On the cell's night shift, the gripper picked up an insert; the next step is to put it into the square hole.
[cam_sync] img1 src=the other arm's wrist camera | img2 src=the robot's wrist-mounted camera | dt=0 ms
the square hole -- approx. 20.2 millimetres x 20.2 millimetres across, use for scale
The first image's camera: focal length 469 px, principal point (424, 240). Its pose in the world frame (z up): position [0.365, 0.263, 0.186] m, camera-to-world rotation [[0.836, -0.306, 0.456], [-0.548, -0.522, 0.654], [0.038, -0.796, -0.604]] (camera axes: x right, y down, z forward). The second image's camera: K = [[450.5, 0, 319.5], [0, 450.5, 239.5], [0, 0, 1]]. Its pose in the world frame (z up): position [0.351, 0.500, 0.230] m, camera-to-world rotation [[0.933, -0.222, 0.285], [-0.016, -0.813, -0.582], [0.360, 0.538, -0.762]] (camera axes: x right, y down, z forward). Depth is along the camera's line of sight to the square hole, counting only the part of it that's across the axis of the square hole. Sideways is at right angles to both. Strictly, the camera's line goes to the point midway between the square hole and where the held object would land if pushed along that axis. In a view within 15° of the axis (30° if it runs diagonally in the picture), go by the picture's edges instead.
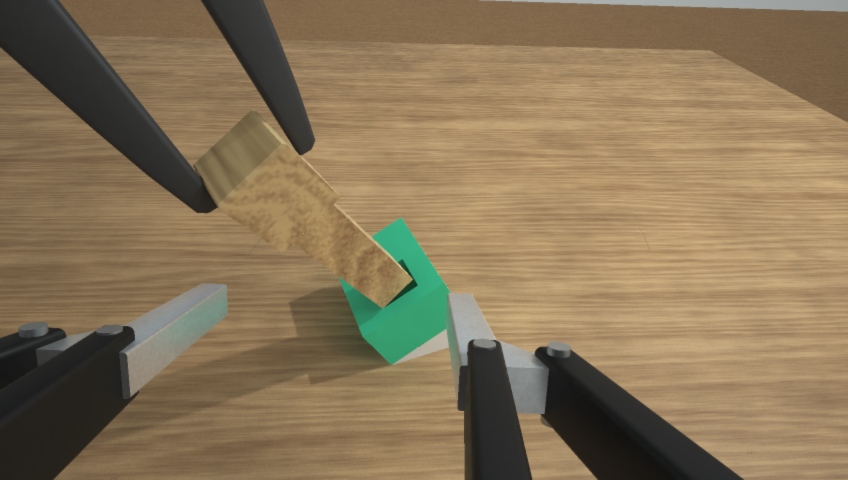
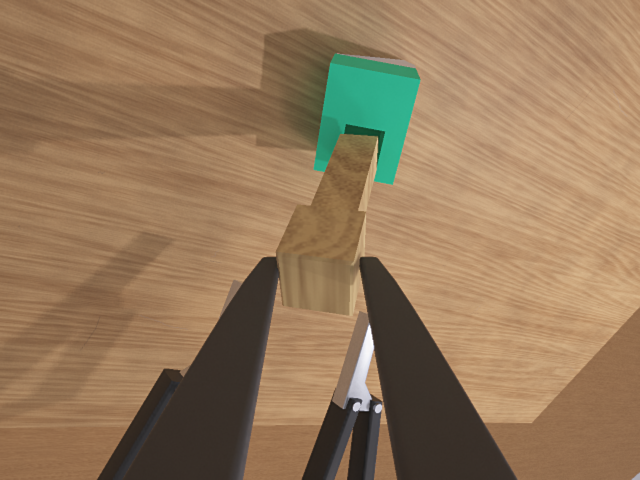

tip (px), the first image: (386, 281)
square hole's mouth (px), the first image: (392, 283)
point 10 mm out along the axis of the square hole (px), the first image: (382, 271)
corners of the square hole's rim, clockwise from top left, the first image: (367, 281), (402, 258), (418, 285), (381, 309)
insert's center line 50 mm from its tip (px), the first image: (325, 229)
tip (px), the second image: (358, 152)
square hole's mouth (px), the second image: (361, 146)
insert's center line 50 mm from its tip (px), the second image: (340, 208)
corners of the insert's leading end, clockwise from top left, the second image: (340, 133), (378, 136), (376, 170), (340, 166)
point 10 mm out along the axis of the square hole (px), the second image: (360, 153)
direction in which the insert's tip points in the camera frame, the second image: [0.22, -0.62, 0.75]
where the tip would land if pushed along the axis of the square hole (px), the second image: (358, 149)
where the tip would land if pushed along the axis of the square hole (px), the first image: (391, 286)
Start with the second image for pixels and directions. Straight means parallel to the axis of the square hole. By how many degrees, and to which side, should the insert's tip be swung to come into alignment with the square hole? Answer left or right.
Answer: 6 degrees, left
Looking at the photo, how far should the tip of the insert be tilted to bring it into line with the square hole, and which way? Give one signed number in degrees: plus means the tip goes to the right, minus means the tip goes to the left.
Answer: -6°
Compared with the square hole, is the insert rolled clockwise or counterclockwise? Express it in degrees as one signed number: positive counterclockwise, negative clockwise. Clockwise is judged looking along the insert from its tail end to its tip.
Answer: 9
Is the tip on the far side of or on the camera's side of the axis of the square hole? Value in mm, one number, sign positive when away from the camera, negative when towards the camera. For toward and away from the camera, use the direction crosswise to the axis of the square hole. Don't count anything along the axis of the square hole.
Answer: 1
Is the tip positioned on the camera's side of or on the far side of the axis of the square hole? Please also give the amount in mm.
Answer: far side, 1 mm
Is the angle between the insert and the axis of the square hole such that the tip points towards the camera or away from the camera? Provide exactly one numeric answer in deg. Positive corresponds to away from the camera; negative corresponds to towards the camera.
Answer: -9
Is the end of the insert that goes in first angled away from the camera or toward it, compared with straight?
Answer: toward
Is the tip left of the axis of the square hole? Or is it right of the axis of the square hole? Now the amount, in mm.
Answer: left, 1 mm
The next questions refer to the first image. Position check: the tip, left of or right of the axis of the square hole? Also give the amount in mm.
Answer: left, 1 mm
